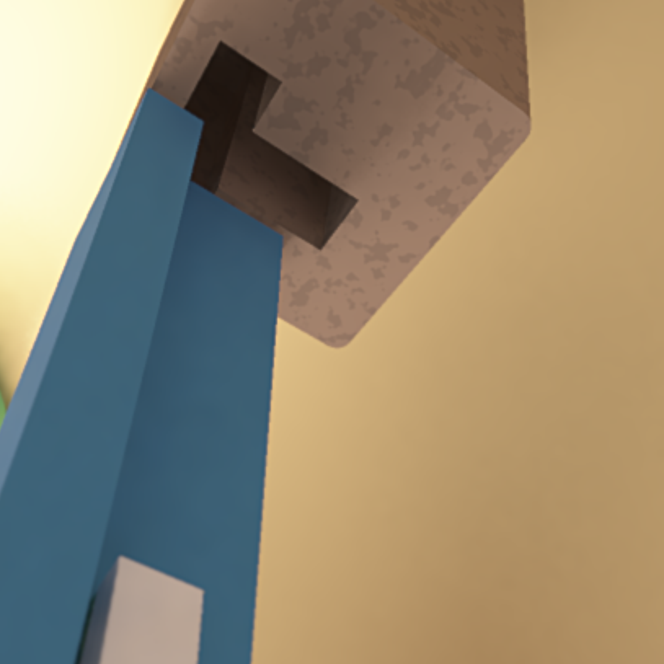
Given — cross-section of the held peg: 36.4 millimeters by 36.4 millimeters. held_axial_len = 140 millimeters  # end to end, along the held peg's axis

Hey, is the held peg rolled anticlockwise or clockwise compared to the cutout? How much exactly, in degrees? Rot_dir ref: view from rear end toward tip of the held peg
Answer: 0°
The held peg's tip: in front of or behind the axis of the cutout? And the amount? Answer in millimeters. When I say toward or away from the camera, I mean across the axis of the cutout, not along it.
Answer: 12.1 mm behind
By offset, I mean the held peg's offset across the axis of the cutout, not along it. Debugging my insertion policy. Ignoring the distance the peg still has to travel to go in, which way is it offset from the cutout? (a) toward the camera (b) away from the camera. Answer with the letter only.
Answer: b
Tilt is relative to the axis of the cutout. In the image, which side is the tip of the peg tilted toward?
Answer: Left
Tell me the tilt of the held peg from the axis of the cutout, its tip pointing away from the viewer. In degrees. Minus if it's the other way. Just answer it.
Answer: +9
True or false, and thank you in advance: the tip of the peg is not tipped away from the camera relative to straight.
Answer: False
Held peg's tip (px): [191, 216]
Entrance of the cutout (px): [260, 176]
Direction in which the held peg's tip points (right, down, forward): [0.00, -0.71, 0.70]
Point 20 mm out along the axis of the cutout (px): [245, 235]
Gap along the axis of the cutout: 3.0 mm
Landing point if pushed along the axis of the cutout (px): [193, 208]
